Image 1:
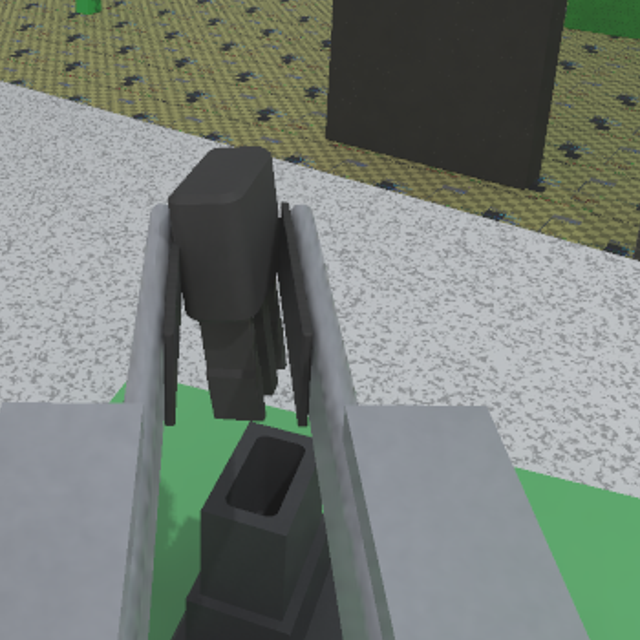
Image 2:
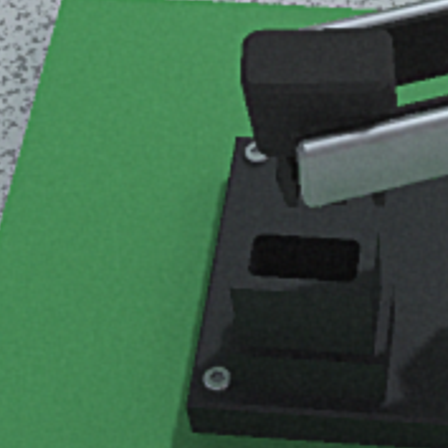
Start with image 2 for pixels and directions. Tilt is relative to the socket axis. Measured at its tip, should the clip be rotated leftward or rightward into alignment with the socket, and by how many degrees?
Leftward, 2°
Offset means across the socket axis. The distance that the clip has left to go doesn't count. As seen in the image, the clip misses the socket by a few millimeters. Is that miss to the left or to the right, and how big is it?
To the right, 6.5 mm
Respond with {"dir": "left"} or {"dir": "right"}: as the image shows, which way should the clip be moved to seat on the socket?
{"dir": "left"}
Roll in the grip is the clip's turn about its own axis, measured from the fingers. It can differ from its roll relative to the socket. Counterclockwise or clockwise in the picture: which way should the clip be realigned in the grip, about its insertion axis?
counterclockwise
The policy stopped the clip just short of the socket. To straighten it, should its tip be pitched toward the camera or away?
Its tip should be pitched toward the camera.
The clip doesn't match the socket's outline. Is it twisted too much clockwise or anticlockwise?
anticlockwise
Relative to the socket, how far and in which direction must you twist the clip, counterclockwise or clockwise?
Twist it 5° clockwise.
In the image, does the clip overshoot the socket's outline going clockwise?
No.
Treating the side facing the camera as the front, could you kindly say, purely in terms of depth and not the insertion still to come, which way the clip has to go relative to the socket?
Toward the back
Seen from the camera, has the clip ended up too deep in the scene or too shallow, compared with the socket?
Too shallow
